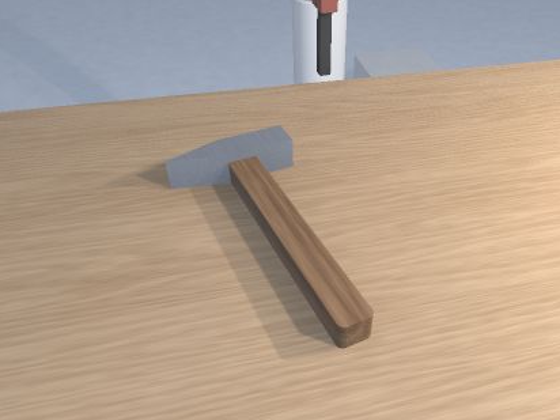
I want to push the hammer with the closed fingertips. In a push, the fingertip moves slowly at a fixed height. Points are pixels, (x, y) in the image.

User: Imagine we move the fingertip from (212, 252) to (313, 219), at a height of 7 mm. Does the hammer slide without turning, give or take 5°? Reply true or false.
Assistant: false
